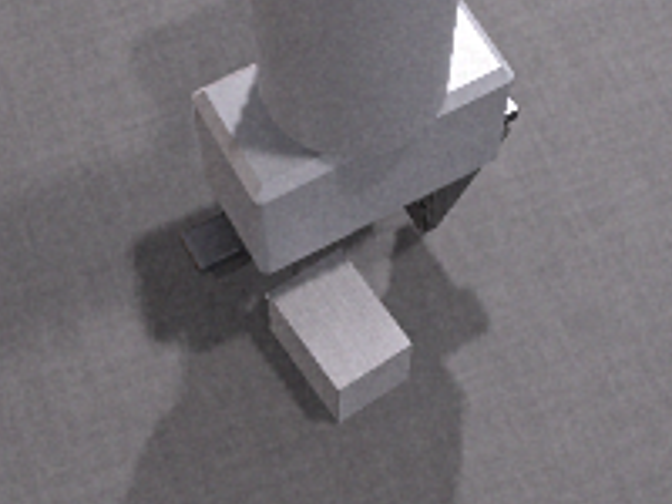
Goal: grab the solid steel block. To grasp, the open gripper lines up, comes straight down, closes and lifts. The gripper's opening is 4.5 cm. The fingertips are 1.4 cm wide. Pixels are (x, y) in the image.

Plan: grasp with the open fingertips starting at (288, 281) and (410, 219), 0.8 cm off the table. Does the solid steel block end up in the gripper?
No.
